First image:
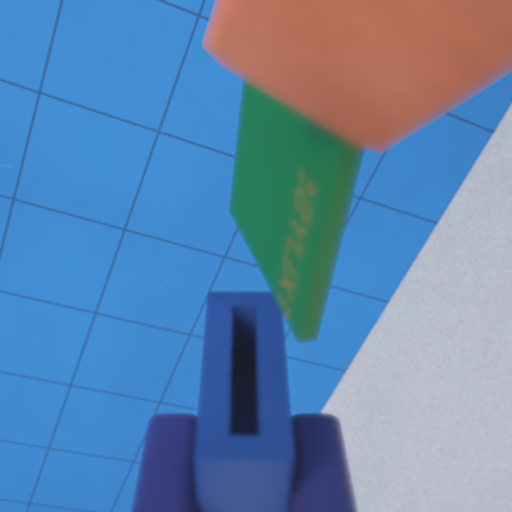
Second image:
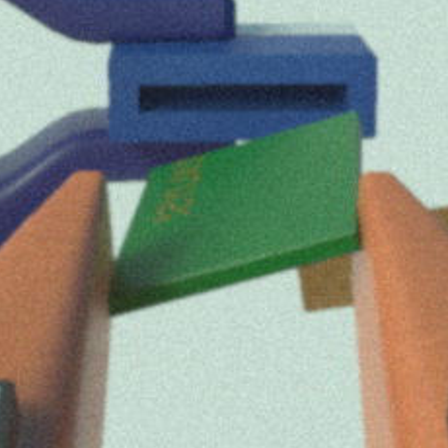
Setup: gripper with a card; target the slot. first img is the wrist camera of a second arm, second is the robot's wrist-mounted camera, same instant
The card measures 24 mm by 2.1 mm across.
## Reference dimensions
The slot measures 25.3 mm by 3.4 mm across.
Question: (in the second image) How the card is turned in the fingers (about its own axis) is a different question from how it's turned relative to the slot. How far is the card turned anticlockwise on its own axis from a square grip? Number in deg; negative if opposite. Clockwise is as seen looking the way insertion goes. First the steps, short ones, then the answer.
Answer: Across its leading end, its midline runs from [154, 176] to [359, 118]
Square in the fingers, that would run from [148, 144] to [363, 151]
So it's rolled about 19° anticlockwise
Answer: 19

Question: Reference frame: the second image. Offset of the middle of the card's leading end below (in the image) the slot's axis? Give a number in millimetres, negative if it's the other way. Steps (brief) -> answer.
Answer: Leading end at [255, 148], slot at [243, 97]
Gap along the axis ≈ 13.2 mm
Pushed straight in, it lands at [248, 120]
Its miss has a component of 22.5 px toward the bottom of the picture
Scale that way ≈ 8.08 px/mm
Offset = 22.5 / 8.08 = 2.8 mm
Answer: 2.8

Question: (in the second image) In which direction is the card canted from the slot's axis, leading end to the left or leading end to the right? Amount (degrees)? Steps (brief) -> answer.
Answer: Leading end at [255, 148]
30 mm back along its center line: [231, 266]
If it were straight, that would be at [276, 233]
The difference has a component of 44.9 px to the left
At about 11.15 px/mm, that's 44.9 / 11.15 = 4.0 mm
Its back end leans asin(4.0 / 30) = 8° that way, so its leading end points to the right
Answer: Right, 8°

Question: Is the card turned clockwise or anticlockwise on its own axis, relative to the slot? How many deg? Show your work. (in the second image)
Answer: Across its leading end, its midline runs from [154, 176] to [359, 118]
Matched to the slot, that would run from [148, 144] to [363, 151]
So it's rolled about 19° anticlockwise
Answer: Anticlockwise, 19°

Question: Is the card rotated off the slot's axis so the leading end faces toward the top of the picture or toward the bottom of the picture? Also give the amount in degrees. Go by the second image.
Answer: Up, 6°

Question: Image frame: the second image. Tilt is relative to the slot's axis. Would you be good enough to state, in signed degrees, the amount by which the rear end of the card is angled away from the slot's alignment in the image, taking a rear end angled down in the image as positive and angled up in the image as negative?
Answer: +6°
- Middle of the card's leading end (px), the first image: [268, 270]
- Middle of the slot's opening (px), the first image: [244, 362]
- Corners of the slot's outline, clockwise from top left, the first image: [232, 305], [256, 305], [259, 435], [228, 435]
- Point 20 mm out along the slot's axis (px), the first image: [244, 220]
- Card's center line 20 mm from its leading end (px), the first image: [294, 110]
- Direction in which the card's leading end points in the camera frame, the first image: [-0.10, 0.75, 0.66]
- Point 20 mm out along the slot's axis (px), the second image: [253, 138]
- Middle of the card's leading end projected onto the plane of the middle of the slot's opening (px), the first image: [266, 359]

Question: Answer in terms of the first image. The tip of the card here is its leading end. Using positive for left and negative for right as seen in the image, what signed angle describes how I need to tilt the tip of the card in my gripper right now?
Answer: -6°

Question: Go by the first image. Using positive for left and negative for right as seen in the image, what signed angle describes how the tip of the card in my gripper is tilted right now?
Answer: 6°
